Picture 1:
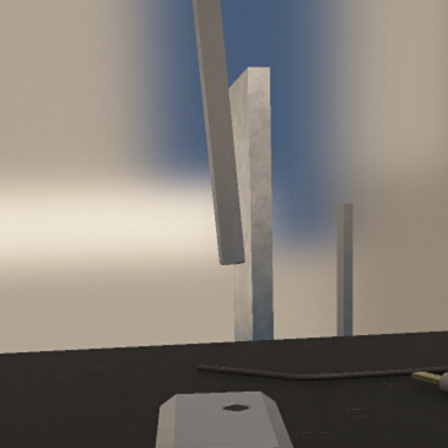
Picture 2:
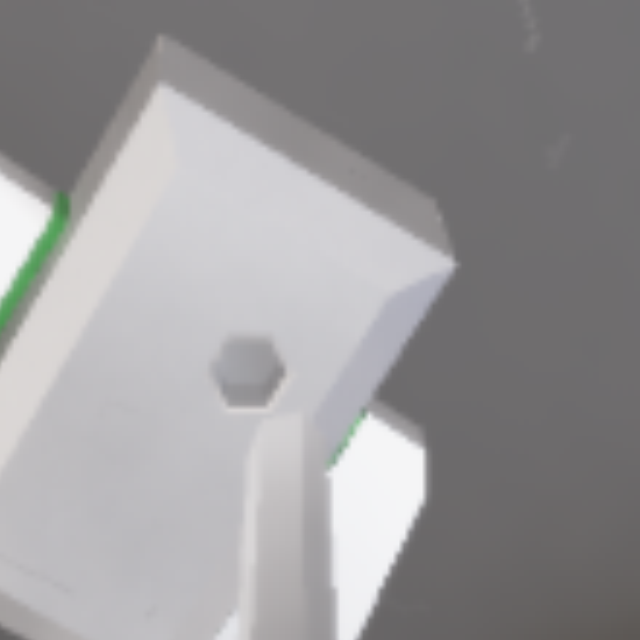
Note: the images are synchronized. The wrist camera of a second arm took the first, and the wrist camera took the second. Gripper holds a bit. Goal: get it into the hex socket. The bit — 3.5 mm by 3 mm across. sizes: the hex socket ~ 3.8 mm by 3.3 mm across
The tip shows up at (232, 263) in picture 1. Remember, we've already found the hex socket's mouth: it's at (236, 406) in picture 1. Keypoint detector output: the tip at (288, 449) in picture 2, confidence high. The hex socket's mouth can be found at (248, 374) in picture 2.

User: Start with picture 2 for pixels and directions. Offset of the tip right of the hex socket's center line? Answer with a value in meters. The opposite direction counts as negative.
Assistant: 0.0014
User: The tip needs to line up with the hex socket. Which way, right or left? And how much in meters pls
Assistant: left, 0.0014 m
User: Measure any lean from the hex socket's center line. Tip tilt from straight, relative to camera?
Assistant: 5° away from the camera.
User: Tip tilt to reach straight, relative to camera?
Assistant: 5° toward the camera.
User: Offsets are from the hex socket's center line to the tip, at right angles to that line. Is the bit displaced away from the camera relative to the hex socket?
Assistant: No
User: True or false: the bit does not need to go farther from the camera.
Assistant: False
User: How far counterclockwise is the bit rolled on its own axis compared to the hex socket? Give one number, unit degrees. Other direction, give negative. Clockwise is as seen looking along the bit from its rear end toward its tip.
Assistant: 13
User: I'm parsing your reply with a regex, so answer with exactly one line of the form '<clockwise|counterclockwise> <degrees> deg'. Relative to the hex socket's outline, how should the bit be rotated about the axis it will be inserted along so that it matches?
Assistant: clockwise 13 deg
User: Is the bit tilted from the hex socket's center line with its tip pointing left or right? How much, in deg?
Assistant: right, 2 deg
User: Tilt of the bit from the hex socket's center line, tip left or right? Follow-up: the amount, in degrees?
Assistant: right, 2 deg
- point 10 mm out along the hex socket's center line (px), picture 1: (234, 332)
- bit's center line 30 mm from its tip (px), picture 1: (208, 19)
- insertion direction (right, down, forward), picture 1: [0.03, 0.97, 0.23]
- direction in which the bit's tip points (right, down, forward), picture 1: [0.11, 0.98, 0.18]
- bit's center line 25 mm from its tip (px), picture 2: (287, 606)
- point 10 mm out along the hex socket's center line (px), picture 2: (253, 434)
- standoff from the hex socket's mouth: 0.0187 m
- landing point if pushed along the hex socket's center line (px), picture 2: (274, 333)
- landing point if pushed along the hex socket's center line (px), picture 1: (235, 401)
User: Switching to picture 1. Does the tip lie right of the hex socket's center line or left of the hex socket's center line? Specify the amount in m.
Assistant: left, 0.0001 m
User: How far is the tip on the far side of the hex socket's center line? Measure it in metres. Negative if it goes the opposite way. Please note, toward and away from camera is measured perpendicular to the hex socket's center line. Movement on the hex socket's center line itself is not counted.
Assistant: 0.0023
